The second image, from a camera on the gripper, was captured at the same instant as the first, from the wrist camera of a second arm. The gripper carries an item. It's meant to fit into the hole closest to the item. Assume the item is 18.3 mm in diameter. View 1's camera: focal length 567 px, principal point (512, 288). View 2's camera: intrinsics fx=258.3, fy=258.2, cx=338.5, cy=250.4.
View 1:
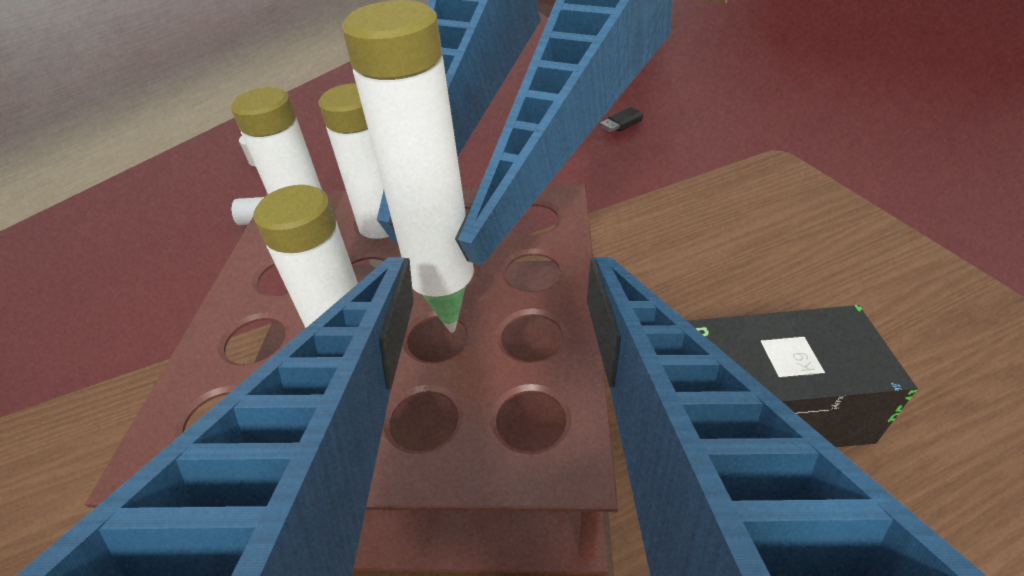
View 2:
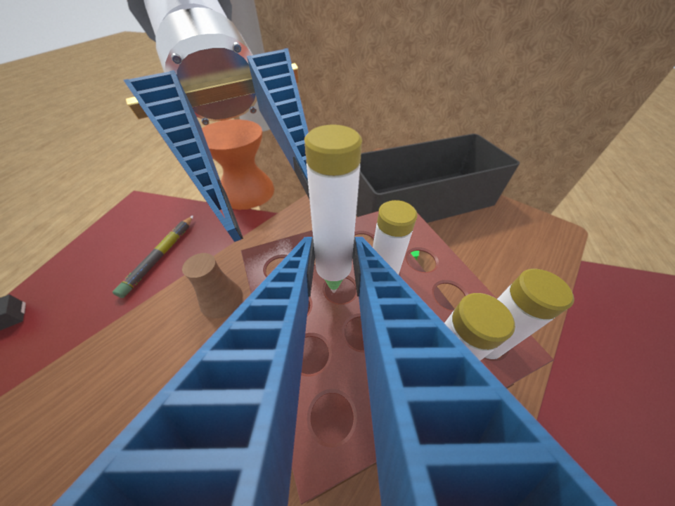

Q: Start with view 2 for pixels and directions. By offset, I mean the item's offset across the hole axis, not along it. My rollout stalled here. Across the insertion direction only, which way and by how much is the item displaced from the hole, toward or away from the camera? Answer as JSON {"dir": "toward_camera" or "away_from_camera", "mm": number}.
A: {"dir": "toward_camera", "mm": 2.8}
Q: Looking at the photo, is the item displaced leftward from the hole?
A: Yes
